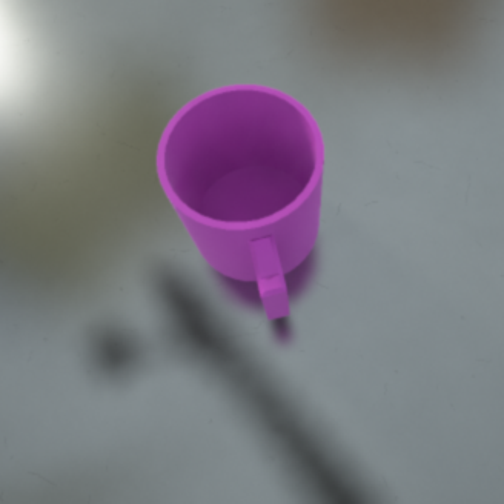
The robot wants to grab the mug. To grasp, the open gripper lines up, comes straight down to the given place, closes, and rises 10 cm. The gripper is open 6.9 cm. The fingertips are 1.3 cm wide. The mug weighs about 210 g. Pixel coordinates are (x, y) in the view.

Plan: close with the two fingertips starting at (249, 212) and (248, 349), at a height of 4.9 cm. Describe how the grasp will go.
It's held firmly, and lifts cleanly.
